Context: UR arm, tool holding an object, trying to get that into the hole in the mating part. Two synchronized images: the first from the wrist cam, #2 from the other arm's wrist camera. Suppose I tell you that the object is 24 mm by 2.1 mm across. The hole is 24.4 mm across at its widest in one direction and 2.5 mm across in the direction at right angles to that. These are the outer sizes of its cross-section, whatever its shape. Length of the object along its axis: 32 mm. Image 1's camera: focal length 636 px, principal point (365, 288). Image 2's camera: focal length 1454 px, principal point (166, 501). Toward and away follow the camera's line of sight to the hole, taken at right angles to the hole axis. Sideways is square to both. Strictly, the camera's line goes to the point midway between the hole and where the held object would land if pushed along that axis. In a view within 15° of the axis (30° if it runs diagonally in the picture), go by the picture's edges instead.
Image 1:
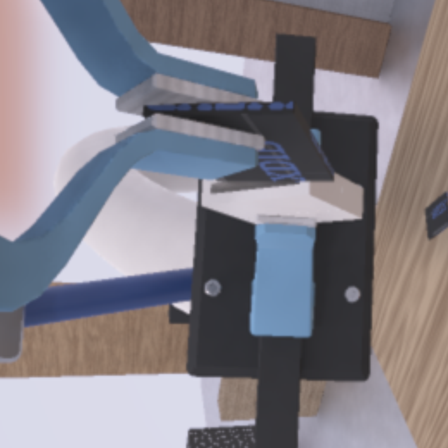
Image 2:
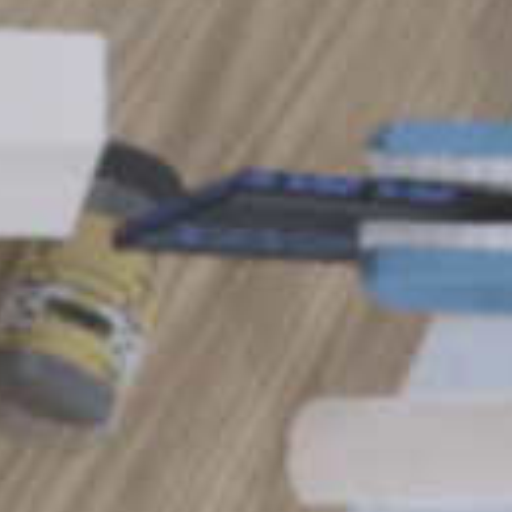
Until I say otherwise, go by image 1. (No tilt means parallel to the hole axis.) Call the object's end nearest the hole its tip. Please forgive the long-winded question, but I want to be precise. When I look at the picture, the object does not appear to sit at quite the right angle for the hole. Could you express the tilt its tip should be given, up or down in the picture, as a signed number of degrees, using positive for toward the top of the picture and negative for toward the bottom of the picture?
+9.9°
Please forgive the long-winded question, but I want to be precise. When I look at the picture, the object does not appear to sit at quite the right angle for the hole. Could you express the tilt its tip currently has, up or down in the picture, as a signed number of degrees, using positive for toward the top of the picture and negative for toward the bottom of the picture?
-9.9°
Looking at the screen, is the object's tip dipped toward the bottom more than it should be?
Yes
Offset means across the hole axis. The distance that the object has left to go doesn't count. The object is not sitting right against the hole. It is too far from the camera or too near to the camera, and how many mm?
Too near to the camera, by 11.7 mm.
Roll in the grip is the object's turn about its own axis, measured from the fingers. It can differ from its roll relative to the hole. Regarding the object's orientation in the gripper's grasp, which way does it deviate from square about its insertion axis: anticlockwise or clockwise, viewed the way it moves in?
Clockwise
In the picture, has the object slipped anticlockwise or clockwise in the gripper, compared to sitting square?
clockwise
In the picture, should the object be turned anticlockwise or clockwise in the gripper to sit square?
anticlockwise
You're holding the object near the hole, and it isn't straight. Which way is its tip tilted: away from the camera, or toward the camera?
away
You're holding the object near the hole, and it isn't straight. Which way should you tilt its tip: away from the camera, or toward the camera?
toward
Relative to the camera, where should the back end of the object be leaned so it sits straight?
Away from the camera
